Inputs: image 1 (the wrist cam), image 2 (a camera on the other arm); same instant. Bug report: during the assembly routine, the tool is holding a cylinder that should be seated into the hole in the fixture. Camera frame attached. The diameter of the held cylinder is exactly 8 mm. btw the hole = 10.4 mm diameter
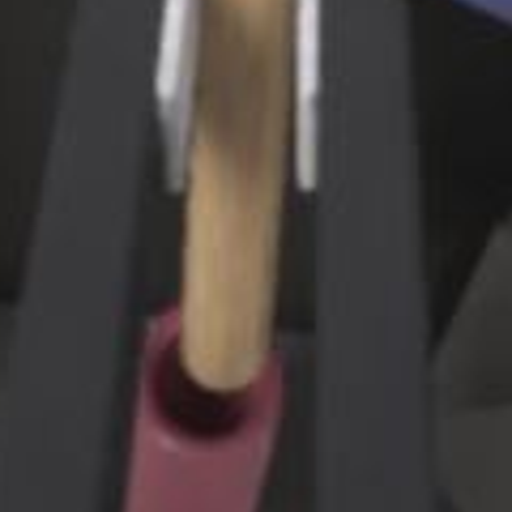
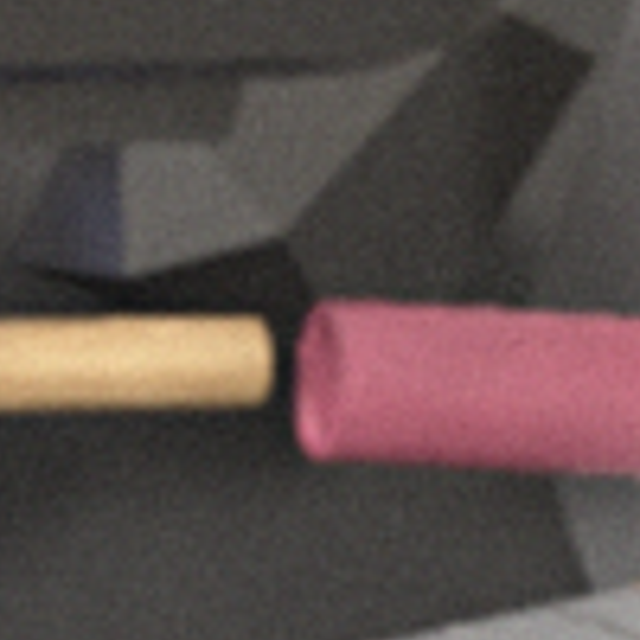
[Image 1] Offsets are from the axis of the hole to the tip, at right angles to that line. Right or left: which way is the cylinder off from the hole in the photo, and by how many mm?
Right, 1 mm
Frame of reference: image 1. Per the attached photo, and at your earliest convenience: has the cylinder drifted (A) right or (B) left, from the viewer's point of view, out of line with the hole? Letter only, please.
A
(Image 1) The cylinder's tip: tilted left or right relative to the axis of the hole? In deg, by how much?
6° right
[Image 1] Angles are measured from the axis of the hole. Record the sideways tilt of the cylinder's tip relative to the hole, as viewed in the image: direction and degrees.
Right, 6°
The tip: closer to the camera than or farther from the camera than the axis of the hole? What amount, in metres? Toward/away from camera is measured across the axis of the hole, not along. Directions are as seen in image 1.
0.001 m closer
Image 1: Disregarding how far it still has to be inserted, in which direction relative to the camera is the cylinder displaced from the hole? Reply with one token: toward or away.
toward
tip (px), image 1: (225, 344)
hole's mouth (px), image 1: (209, 372)
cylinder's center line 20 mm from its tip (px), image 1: (235, 195)
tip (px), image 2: (253, 361)
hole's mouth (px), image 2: (318, 380)
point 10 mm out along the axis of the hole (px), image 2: (214, 374)
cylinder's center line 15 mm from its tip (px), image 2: (99, 364)
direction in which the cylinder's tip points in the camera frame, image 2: [0.98, -0.02, 0.18]
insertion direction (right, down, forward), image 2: [0.99, 0.05, 0.10]
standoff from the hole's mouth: 0.006 m
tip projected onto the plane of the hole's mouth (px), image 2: (320, 365)
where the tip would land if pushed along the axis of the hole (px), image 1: (215, 387)
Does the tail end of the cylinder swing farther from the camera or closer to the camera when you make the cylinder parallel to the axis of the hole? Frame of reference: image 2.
farther
